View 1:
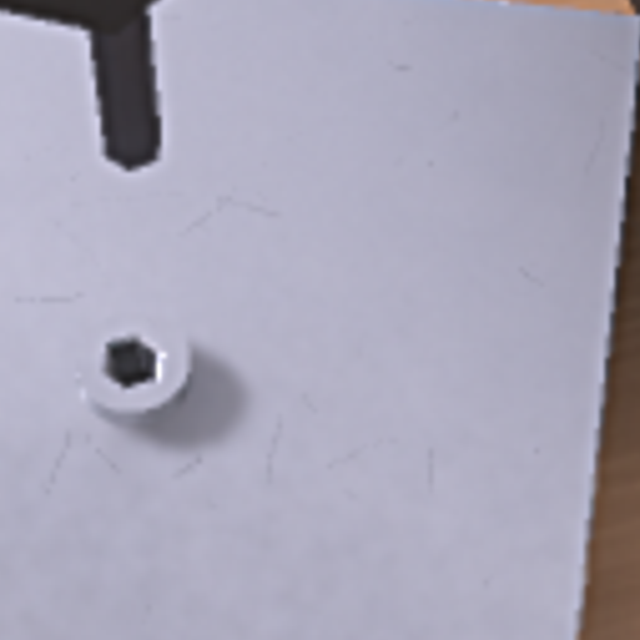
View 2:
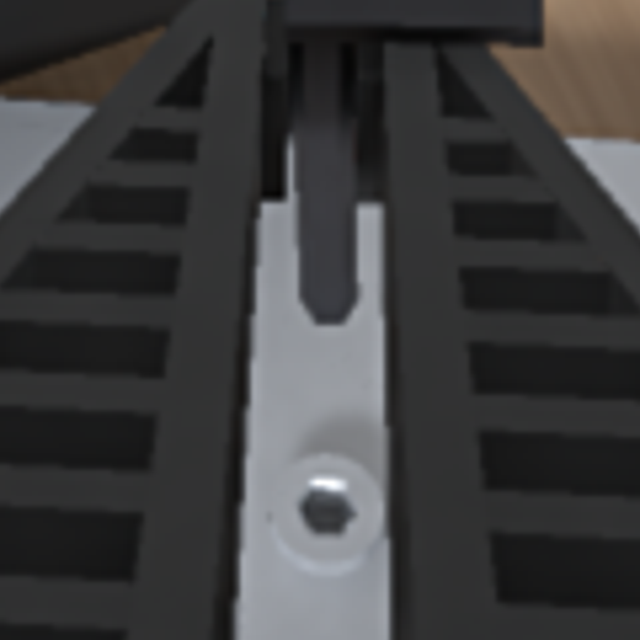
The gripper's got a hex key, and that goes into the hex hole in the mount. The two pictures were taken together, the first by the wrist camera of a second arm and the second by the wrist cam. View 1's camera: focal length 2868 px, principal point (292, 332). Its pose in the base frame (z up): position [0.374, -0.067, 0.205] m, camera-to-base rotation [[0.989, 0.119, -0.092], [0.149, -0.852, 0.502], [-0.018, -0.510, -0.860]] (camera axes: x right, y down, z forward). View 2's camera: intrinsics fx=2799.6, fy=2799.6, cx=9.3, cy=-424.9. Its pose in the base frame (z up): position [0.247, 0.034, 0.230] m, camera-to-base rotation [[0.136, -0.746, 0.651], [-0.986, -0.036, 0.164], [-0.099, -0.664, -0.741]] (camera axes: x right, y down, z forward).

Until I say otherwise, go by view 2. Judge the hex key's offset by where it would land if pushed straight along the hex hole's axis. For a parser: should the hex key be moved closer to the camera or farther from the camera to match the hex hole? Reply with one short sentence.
It should be moved closer to the camera.

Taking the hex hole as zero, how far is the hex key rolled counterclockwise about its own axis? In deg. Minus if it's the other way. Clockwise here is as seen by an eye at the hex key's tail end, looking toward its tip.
3

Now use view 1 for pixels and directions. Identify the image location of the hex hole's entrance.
(132, 361)

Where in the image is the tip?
(133, 148)

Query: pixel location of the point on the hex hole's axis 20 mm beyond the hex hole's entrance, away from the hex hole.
(114, 222)

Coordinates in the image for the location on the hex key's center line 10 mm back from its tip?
(123, 63)

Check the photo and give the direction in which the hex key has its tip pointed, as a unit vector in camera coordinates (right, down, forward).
[0.02, 0.51, 0.86]

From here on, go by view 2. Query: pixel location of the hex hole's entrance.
(326, 508)

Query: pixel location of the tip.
(329, 302)

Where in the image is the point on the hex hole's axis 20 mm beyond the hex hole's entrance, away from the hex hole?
(322, 396)

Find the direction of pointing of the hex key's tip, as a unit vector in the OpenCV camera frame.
[0.10, 0.66, 0.74]

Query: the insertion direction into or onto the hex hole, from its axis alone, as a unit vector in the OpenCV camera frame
[0.10, 0.66, 0.74]

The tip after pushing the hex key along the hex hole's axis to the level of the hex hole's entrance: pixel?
(334, 481)

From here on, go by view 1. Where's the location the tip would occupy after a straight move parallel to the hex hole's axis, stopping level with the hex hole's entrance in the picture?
(159, 370)
